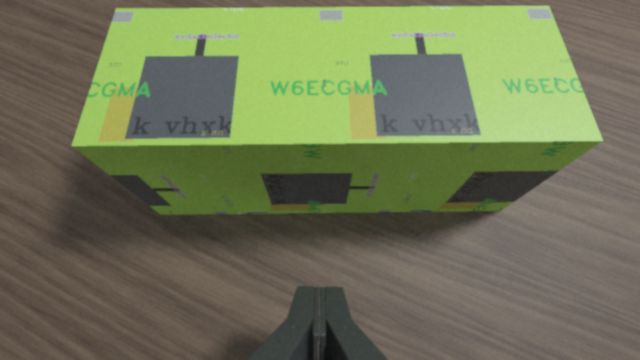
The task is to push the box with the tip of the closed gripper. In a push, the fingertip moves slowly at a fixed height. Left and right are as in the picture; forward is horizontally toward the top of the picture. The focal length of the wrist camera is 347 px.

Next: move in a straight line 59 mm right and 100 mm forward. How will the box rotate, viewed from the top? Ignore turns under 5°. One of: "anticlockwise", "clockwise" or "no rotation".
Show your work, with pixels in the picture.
The push goes from (319, 312) to (440, 96).
In the picture, it goes mostly up.
The center of mass is at (332, 122). Projected to the push's height, it's at (332, 114).
The push's line passes right of the center of mass.
Pushing up, right of the center of mass, turns it counterclockwise.
Answer: anticlockwise

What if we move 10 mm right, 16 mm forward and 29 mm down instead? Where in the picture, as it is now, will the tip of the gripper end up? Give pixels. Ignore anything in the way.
(340, 280)

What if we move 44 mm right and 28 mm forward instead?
(426, 239)

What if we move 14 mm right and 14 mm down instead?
(354, 314)

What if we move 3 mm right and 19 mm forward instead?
(325, 262)

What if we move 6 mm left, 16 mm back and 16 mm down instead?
(305, 356)

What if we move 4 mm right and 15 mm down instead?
(329, 314)

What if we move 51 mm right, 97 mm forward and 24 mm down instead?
(410, 128)

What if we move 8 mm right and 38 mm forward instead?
(339, 216)
